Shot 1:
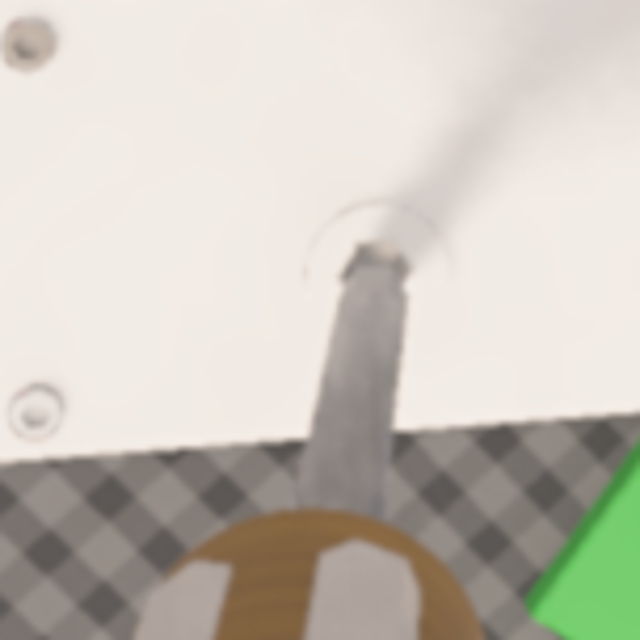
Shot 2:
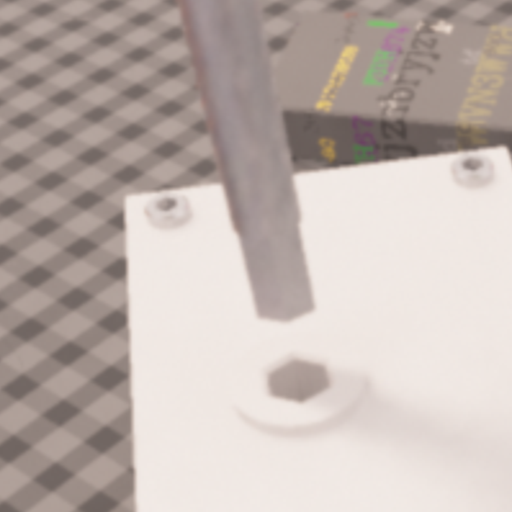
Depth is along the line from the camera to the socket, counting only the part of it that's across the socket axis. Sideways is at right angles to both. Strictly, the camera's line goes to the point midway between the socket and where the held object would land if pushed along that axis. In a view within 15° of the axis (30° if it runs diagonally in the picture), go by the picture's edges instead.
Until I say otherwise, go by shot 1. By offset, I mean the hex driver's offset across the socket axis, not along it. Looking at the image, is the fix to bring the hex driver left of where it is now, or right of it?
The fix is to bring it right.

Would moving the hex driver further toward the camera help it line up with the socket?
No

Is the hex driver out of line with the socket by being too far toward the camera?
Yes

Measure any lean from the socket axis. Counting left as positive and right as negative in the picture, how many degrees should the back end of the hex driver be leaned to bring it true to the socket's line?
-10°

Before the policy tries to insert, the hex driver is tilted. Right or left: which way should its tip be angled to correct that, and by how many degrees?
Left, 10 degrees

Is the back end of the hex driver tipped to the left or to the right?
left
